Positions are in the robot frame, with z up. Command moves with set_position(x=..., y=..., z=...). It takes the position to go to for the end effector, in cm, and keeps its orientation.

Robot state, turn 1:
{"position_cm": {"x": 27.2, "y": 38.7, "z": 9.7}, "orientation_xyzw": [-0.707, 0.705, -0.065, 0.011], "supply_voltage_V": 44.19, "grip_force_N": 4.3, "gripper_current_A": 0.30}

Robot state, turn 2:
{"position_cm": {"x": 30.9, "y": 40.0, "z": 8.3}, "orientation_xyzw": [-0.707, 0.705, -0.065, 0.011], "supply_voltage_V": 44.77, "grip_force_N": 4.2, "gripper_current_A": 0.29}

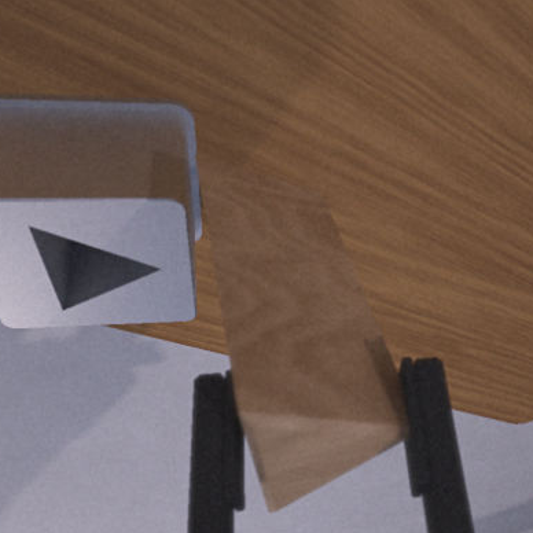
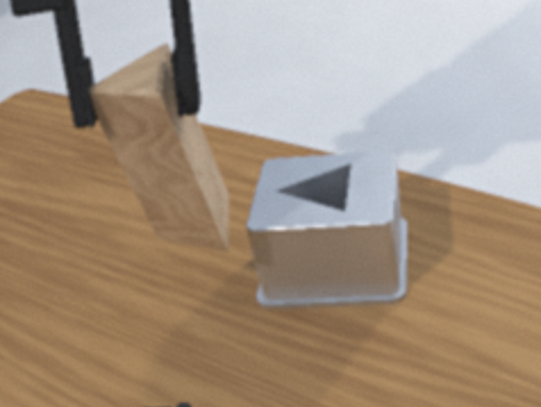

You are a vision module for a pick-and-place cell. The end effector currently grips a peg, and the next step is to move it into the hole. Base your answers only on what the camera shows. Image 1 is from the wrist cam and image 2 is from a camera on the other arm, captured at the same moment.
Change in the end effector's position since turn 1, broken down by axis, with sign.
{"x": 3.7, "y": 1.3, "z": -1.4}
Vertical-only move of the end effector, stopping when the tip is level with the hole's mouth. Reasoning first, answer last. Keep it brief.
Now at {"x": 30.9, "y": 40.0, "z": 8.3}
Move by {"x": 0.0, "y": 0.0, "z": -0.2}
x: 30.9 + 0.0 = 30.9
y: 40.0 + 0.0 = 40.0
z: 8.3 - 0.2 = 8.1
Answer: set_position(x=30.9, y=40.0, z=8.1)
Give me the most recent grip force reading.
4.2 N
